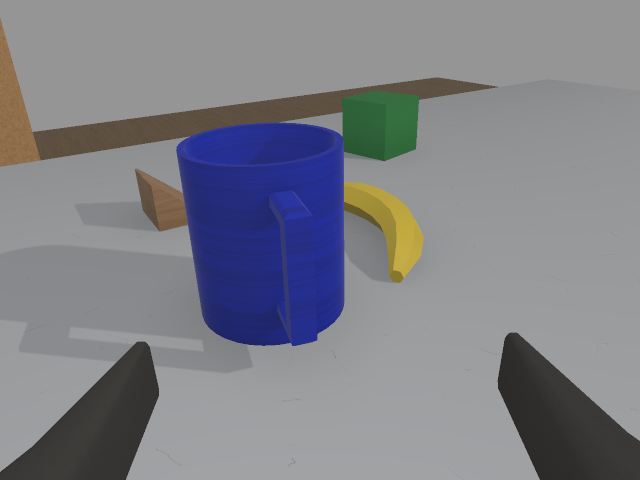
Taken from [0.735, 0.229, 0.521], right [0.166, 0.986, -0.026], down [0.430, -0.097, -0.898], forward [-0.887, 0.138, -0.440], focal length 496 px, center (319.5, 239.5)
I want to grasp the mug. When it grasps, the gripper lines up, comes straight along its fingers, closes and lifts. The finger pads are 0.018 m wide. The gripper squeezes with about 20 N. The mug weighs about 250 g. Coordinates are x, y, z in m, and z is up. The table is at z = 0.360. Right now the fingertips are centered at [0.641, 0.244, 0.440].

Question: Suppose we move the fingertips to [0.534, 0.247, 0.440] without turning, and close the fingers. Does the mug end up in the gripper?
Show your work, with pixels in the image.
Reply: Open fingertips: [192, 206] and [386, 201]
Their height above the table: 0.080 m
Way in: clear.
The fingers overlap it by 0.022 m from their tips.
Width at the pads: 0.017 m
Once gripped, the pads press on it head-on.
Weight: about 250 g
Center of mass: [271, 243]
The pads can hold that.
Answer: Yes.

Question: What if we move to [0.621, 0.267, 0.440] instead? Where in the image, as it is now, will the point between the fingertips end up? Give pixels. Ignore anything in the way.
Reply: [391, 309]

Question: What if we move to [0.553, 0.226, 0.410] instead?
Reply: [248, 290]
